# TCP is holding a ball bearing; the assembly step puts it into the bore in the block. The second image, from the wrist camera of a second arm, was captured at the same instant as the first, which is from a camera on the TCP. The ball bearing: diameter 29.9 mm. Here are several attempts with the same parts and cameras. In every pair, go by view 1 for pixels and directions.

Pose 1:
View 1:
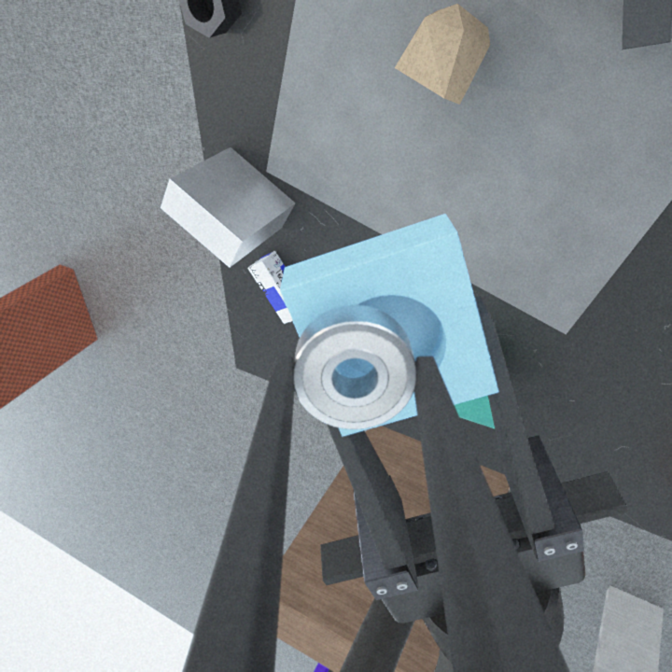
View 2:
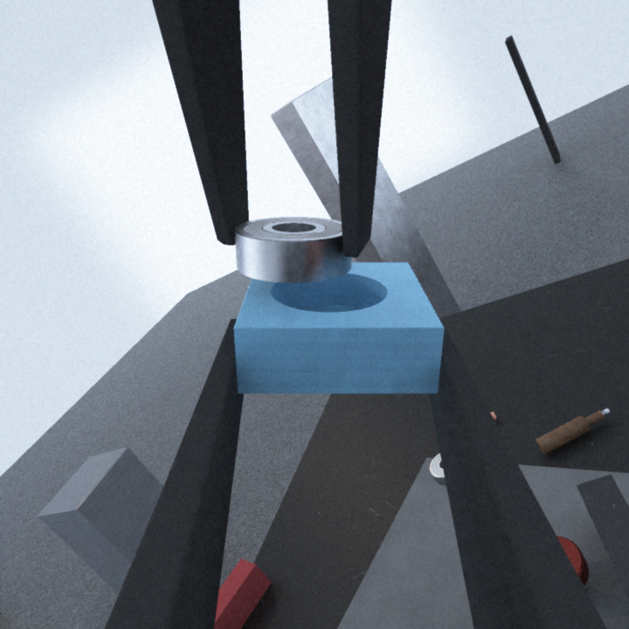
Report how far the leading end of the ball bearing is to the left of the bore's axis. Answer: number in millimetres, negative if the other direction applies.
9
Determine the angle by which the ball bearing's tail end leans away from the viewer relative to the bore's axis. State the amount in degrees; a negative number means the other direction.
-1
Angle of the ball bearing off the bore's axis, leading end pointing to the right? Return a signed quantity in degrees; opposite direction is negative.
0
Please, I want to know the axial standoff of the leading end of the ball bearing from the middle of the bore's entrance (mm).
6 mm

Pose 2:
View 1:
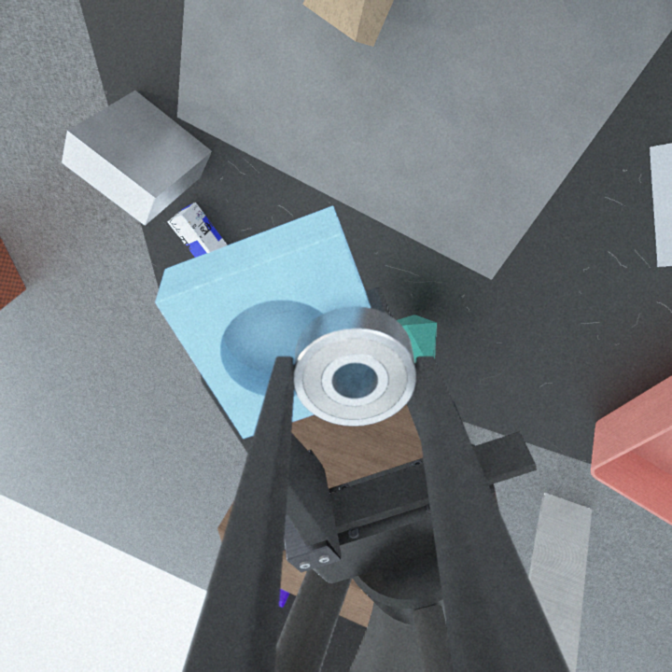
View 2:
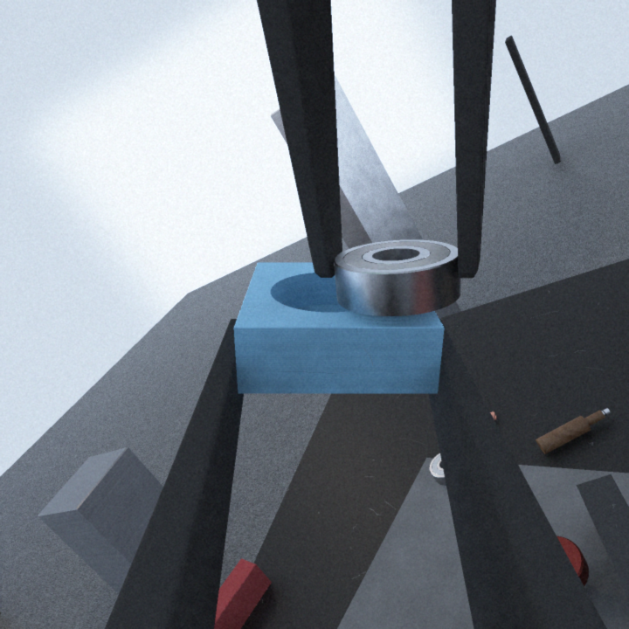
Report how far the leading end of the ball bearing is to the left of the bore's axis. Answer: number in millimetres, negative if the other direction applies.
-18
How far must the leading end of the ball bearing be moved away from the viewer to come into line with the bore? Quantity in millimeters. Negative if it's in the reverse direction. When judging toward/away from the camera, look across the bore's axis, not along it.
-3
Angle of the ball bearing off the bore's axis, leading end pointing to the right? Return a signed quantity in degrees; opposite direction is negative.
6
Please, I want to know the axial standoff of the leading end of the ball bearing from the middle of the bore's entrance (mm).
2 mm

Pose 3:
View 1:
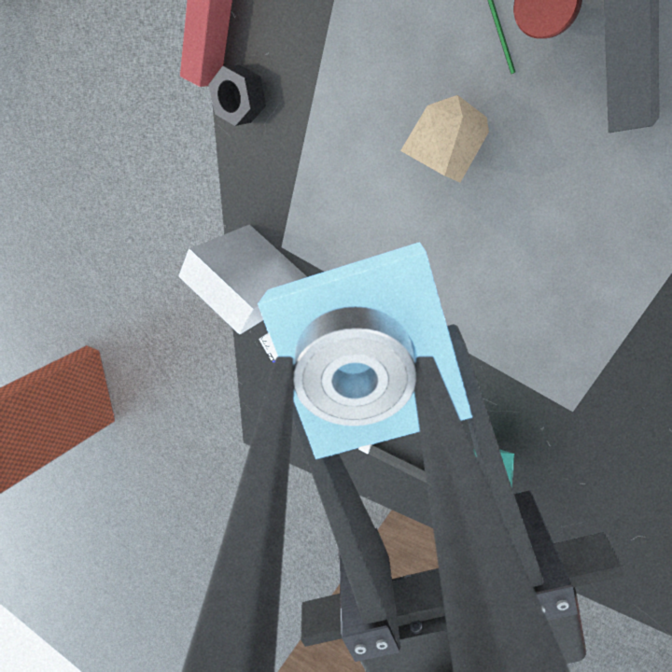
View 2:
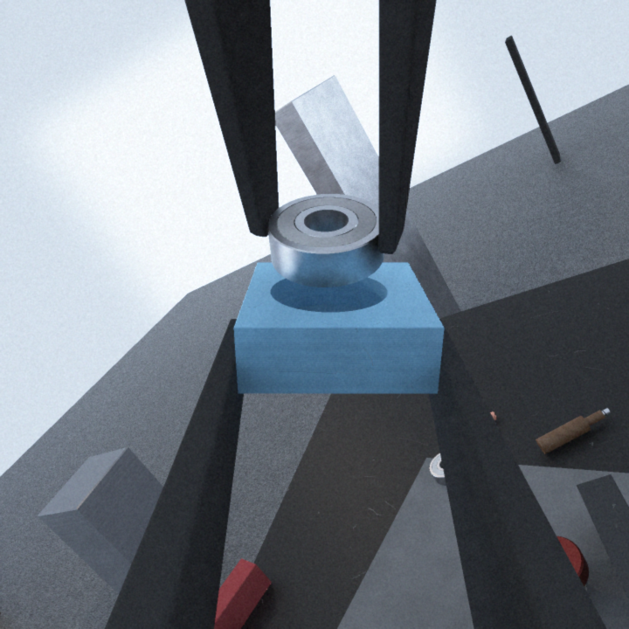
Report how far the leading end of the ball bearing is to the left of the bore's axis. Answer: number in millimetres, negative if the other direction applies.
2
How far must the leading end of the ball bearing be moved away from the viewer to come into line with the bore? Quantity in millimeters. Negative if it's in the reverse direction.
6
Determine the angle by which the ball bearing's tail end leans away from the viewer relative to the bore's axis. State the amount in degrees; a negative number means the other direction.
17
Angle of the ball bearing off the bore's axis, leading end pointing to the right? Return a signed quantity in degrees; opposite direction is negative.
-3
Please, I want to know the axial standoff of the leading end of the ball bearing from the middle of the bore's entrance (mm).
8 mm

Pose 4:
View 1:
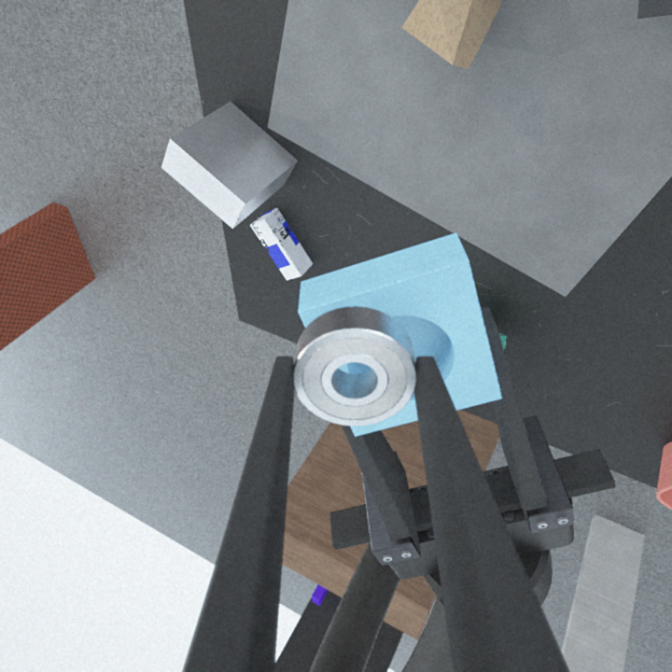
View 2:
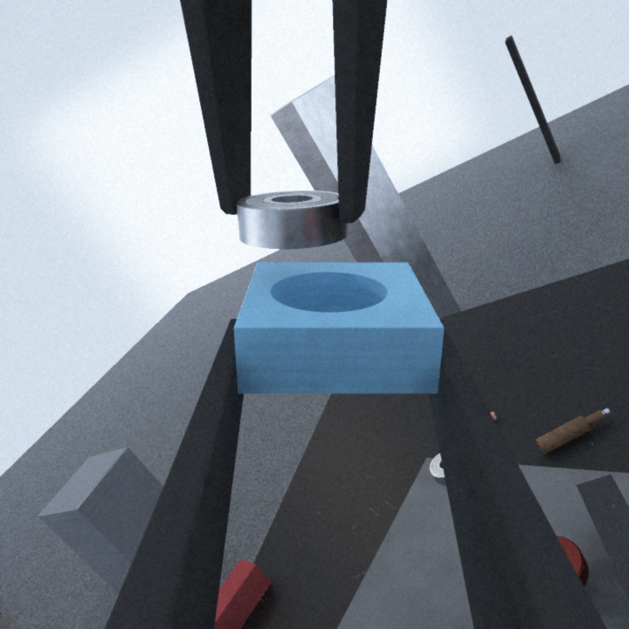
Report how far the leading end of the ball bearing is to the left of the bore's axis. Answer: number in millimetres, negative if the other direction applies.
12
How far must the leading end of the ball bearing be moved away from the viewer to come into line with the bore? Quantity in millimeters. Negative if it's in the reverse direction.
12
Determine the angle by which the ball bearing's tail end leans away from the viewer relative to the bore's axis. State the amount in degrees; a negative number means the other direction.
0
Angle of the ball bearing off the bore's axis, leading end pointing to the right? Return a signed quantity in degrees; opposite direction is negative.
2
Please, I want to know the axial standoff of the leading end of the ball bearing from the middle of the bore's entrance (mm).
11 mm

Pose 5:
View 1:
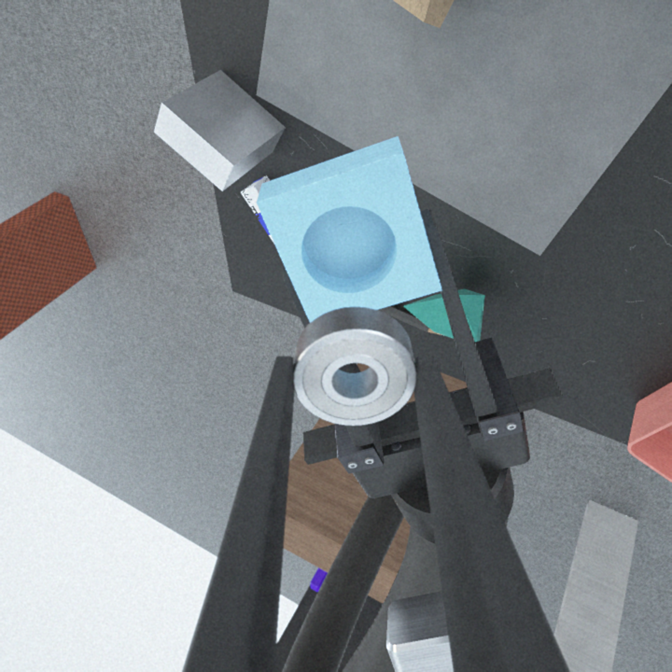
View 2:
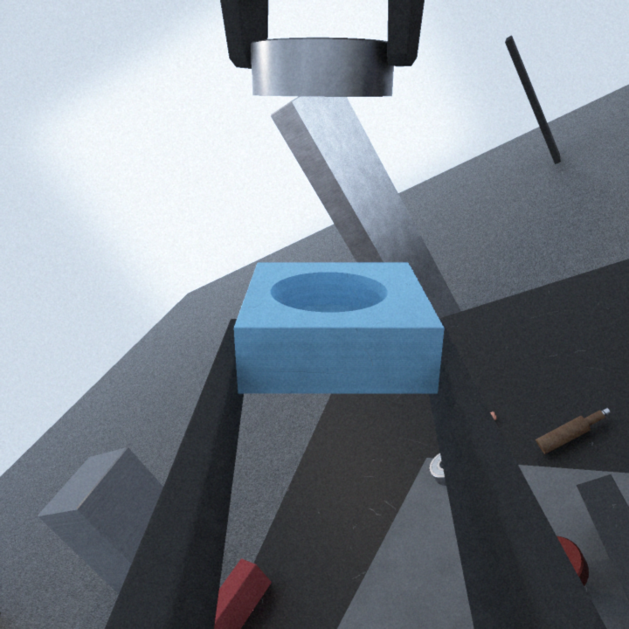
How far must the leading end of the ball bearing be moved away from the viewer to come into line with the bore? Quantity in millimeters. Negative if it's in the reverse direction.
-6
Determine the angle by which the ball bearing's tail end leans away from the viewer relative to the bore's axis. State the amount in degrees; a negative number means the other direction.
1
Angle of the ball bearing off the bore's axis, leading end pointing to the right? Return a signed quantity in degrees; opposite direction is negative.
-1
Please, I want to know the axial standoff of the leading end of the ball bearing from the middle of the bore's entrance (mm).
47 mm

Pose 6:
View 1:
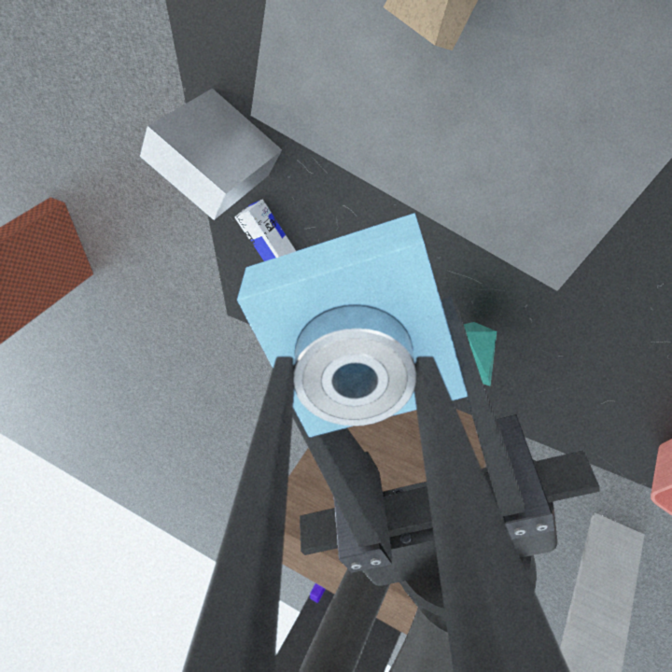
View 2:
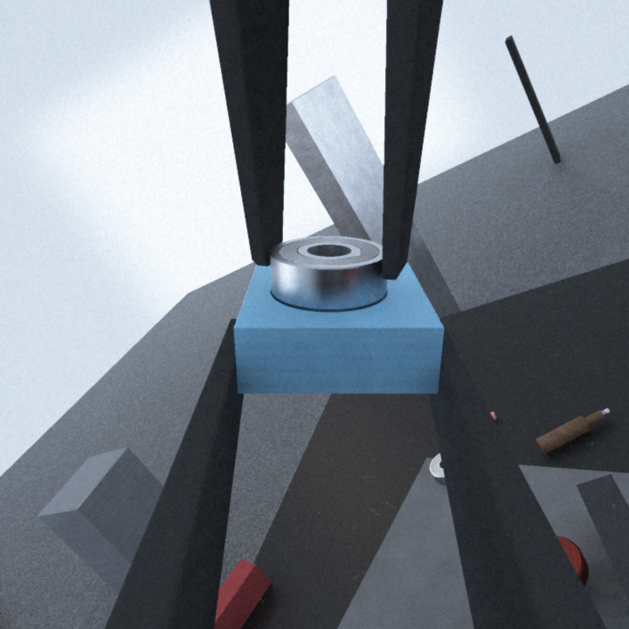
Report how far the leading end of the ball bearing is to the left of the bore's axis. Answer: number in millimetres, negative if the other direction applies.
0
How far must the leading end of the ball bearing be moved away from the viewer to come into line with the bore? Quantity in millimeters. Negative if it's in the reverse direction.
0
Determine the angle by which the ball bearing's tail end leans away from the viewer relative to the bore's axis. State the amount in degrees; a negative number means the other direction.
0
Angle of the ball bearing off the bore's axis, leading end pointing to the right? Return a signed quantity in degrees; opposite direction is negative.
0
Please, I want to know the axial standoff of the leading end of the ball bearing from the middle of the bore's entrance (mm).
1 mm
